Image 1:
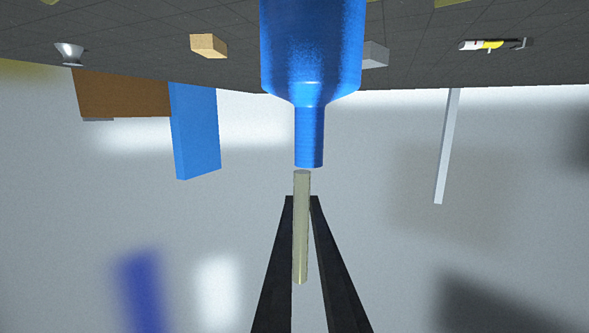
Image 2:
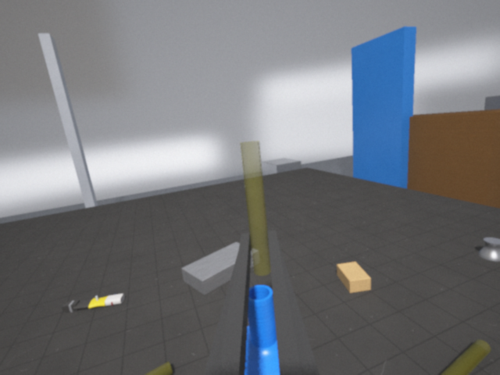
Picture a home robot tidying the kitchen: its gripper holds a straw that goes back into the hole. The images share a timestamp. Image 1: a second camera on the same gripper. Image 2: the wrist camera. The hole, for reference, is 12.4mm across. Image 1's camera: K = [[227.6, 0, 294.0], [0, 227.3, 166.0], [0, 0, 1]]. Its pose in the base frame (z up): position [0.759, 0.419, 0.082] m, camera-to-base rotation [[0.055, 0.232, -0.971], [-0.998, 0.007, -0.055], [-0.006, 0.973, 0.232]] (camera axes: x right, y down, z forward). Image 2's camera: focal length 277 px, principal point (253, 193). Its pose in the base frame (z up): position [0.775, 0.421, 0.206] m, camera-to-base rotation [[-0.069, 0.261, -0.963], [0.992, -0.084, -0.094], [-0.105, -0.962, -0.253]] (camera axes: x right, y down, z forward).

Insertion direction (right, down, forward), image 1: [0.01, -0.97, -0.23]
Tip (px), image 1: (302, 171)
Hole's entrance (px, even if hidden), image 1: (308, 164)
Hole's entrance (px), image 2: (258, 293)
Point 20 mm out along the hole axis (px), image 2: (255, 261)
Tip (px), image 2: (262, 271)
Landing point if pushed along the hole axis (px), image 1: (302, 160)
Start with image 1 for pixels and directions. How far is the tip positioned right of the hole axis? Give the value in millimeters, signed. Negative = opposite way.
-4
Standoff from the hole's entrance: 7 mm
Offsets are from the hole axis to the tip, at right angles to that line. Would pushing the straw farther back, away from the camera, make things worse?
Yes
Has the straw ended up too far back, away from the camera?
Yes
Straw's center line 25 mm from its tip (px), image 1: (301, 209)
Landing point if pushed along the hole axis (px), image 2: (263, 281)
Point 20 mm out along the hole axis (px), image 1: (307, 198)
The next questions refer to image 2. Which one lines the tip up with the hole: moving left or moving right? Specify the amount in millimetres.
4 mm left
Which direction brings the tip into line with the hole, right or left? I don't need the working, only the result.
Left
